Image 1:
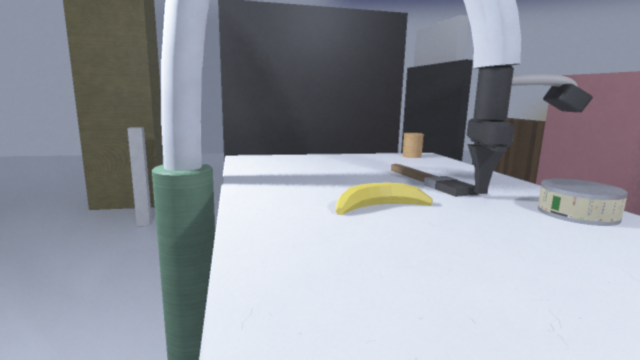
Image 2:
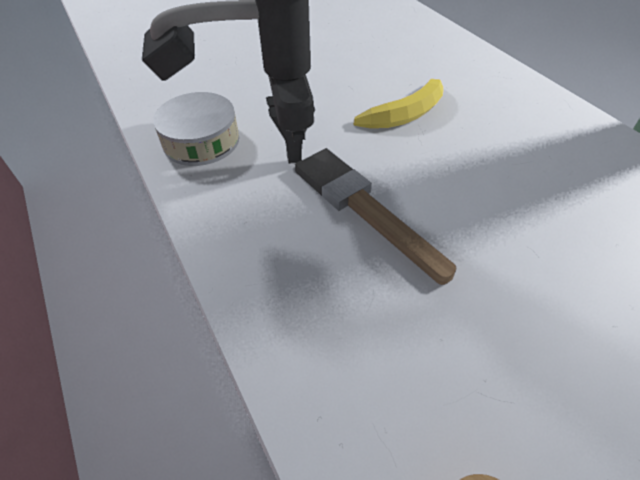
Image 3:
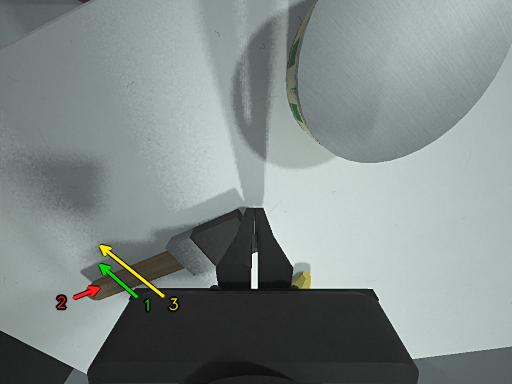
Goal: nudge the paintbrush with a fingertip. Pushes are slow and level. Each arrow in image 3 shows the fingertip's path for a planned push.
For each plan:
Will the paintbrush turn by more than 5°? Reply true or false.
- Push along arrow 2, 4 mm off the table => false
